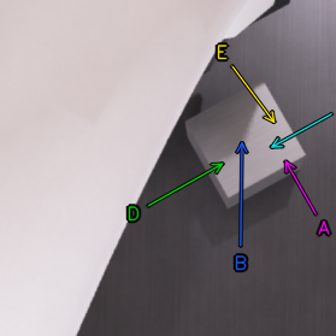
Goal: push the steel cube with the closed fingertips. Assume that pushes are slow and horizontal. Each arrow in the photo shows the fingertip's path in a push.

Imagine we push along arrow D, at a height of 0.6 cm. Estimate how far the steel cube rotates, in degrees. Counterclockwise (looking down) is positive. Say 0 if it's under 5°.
0
